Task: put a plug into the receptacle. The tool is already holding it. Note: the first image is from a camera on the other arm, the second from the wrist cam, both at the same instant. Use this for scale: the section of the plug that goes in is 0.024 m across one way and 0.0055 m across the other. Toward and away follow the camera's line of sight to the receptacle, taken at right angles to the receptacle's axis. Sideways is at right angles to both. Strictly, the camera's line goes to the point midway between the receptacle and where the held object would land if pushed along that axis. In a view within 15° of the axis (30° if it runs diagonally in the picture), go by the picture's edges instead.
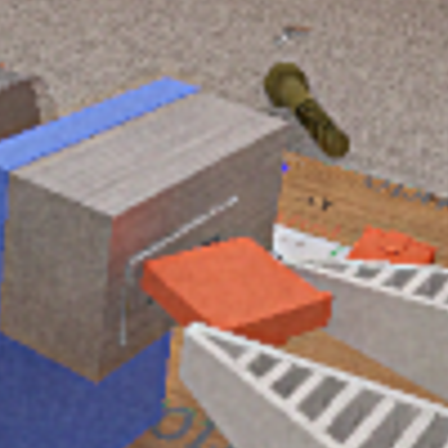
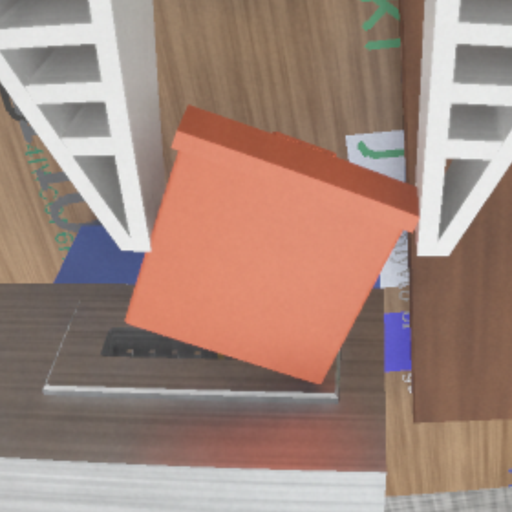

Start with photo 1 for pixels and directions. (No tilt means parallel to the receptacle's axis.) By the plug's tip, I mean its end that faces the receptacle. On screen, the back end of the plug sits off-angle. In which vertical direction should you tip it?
Up

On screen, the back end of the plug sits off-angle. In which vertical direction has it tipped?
Down

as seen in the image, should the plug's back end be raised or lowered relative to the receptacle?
it should be raised.

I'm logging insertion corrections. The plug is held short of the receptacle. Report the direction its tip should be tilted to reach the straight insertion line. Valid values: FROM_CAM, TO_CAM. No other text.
TO_CAM

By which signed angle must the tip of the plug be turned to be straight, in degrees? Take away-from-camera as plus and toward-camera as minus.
-18.6°

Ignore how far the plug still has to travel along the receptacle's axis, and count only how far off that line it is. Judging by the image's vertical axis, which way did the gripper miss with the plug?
Up

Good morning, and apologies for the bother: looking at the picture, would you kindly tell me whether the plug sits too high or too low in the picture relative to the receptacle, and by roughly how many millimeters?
Too high, by 2.0 mm

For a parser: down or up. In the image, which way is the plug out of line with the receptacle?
up

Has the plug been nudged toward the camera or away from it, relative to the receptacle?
Toward it

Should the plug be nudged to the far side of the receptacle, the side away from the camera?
Yes

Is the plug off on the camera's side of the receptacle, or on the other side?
the camera's side
